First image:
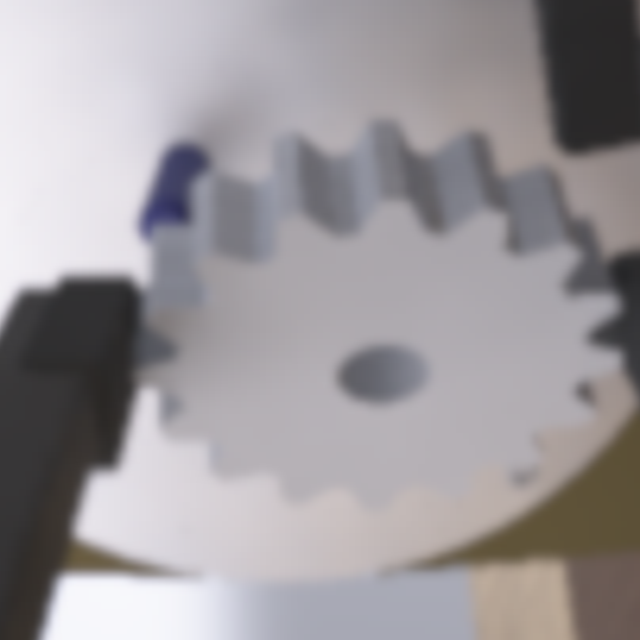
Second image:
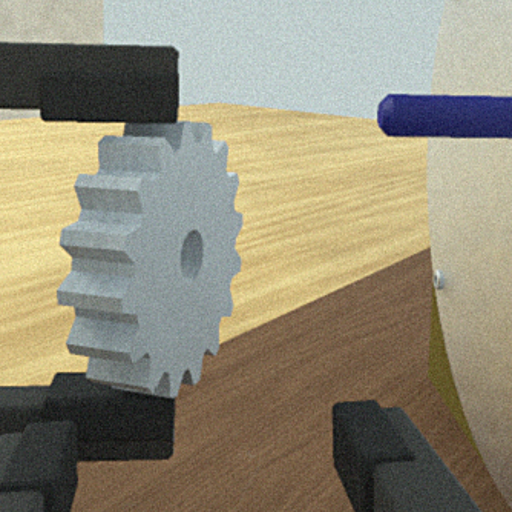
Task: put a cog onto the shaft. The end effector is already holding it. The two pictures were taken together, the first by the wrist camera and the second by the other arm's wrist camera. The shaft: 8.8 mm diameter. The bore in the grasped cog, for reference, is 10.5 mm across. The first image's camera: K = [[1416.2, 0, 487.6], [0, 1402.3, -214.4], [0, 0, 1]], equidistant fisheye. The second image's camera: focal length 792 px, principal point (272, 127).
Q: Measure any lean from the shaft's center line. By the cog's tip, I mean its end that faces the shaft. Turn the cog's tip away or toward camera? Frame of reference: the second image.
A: away

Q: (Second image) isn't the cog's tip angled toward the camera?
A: yes

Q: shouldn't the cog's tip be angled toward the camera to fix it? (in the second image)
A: no

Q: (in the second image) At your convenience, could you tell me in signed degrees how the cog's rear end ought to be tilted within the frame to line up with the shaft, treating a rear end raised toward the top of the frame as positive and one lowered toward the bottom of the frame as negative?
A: -3°

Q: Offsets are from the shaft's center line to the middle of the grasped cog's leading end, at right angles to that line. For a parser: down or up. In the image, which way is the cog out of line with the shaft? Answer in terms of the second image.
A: down
